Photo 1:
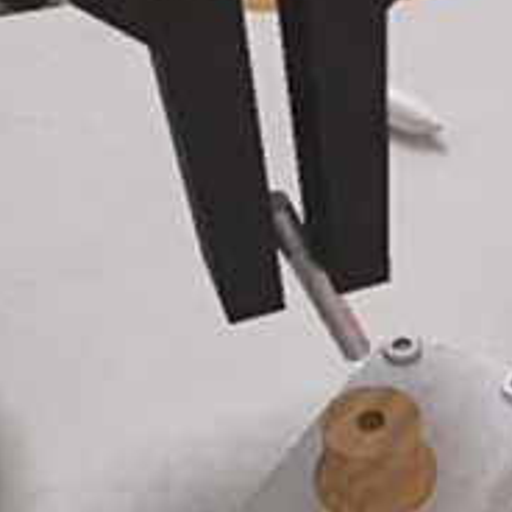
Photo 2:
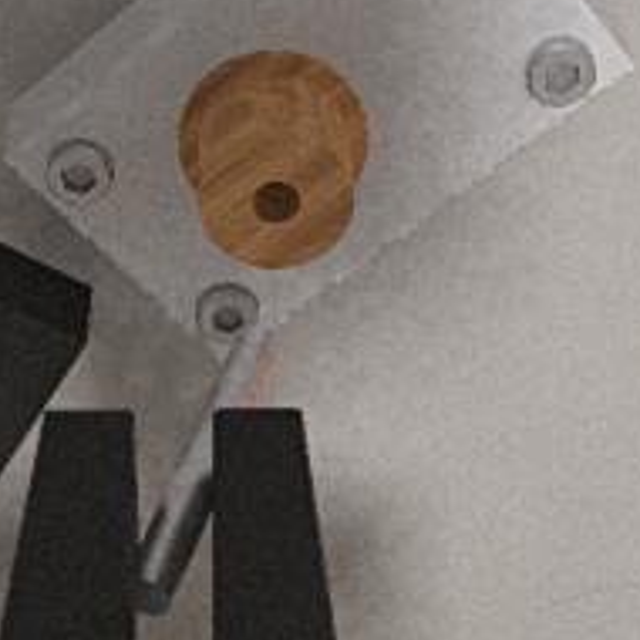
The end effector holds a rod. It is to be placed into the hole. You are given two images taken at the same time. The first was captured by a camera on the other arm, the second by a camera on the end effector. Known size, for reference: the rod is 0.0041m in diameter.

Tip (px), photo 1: (356, 349)
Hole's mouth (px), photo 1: (371, 420)
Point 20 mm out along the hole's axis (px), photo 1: (361, 318)
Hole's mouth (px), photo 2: (276, 202)
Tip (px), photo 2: (257, 347)
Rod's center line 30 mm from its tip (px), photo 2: (147, 592)
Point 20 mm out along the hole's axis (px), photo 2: (281, 326)
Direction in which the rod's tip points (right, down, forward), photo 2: [0.27, -0.69, 0.67]
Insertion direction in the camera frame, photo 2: [-0.03, -0.66, 0.75]
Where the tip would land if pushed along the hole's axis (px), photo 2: (254, 236)
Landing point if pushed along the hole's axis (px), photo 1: (365, 441)

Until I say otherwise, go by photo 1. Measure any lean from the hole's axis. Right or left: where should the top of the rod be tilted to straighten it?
right

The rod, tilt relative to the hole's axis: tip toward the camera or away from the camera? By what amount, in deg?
Away, 9 deg

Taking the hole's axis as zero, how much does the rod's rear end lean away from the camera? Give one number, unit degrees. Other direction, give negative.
-9

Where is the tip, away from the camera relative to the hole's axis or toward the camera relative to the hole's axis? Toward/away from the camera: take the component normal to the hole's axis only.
Toward

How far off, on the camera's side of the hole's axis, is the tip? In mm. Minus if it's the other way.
4

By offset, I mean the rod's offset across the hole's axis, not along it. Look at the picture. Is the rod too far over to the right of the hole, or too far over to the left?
left

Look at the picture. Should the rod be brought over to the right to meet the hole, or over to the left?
right
